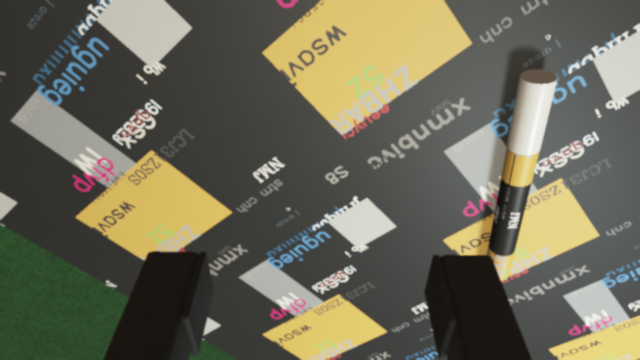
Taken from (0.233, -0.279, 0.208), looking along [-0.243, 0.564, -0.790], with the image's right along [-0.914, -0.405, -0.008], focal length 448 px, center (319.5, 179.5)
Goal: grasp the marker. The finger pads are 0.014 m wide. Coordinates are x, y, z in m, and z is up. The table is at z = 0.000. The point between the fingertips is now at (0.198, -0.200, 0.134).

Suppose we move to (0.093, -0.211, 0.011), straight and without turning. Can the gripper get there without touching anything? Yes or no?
Yes

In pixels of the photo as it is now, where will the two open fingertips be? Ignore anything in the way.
(467, 126) and (574, 127)

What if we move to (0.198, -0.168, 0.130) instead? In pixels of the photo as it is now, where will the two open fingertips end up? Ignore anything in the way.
(184, 325) and (367, 328)

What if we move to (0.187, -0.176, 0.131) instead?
(229, 324) and (415, 327)

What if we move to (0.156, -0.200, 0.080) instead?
(353, 189) and (501, 191)

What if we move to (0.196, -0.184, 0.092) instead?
(229, 206) and (386, 208)
